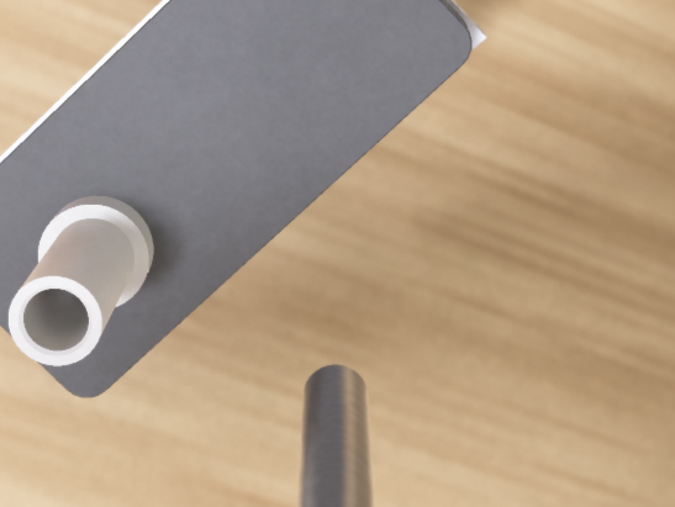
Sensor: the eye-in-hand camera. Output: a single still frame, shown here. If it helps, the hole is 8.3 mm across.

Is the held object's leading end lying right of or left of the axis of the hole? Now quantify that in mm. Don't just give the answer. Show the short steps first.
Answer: Leading end at [335, 393], hole at [55, 321]
Gap along the axis ≈ 8.5 mm
Pushed straight in, it lands at [337, 364]
Its miss has a component of 281.8 px right
Scale that way ≈ 7.96 px/mm
Offset = 281.8 / 7.96 = 35.4 mm
Answer: 35.4 mm right
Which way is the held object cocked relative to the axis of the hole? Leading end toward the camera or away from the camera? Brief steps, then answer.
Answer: Leading end at [335, 393]
20 mm back along its center line: [335, 466]
If it were straight, that would be at [329, 474]
The difference has a component of 9.4 px toward the camera
At about 8.84 px/mm, that's 9.4 / 8.84 = 1.1 mm
Its tail end leans asin(1.1 / 20) = 3° that way, so its leading end points away from the camera
Answer: Away
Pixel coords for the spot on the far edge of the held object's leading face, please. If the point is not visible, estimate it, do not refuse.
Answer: [327, 416]
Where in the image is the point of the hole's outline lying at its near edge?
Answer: [64, 291]
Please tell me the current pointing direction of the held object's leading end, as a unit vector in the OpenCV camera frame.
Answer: [0.00, -0.13, 0.99]
